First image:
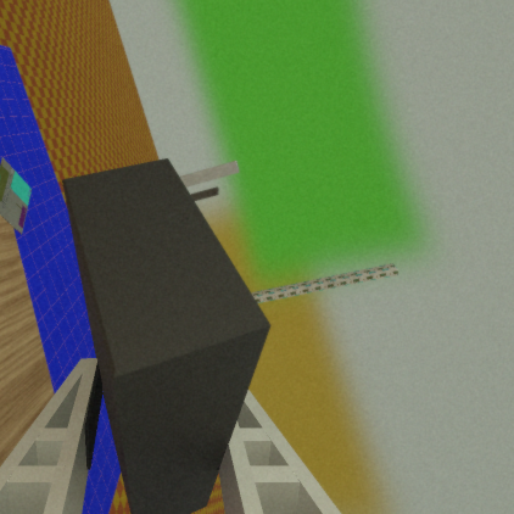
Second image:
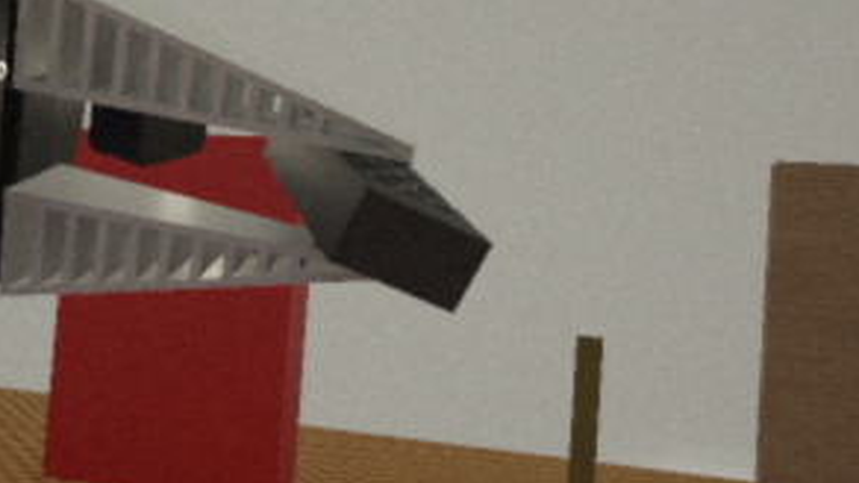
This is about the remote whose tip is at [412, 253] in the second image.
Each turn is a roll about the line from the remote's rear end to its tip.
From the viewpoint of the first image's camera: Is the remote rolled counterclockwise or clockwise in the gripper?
Counterclockwise
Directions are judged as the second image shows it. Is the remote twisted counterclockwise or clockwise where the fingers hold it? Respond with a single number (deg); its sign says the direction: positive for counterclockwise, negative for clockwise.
-19
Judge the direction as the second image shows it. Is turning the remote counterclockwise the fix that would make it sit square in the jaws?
Yes
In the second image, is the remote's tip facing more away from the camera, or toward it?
Toward
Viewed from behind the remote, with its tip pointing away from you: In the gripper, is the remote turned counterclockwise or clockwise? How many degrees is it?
Counterclockwise, 19 degrees
